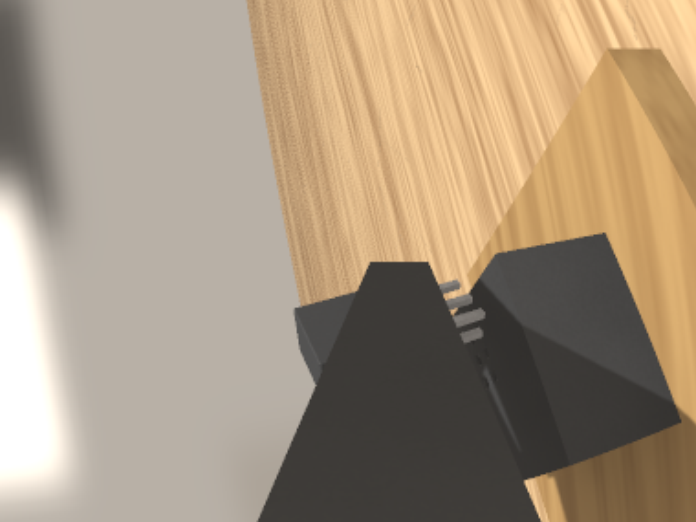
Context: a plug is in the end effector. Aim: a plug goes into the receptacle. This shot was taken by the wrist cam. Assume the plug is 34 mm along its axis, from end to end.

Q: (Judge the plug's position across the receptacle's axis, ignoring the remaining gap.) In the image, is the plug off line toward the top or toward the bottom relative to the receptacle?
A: Toward the top

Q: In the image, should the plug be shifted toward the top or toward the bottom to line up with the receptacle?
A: Toward the bottom

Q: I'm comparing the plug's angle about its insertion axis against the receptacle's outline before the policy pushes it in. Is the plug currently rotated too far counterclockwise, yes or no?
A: Yes.

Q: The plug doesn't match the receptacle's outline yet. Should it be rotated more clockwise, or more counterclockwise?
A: It should be rotated more clockwise.

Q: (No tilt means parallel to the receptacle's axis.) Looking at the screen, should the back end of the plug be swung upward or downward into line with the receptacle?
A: upward

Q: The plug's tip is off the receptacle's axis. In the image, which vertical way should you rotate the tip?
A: Down

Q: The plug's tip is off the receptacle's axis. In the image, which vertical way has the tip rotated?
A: Up

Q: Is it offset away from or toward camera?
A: Toward
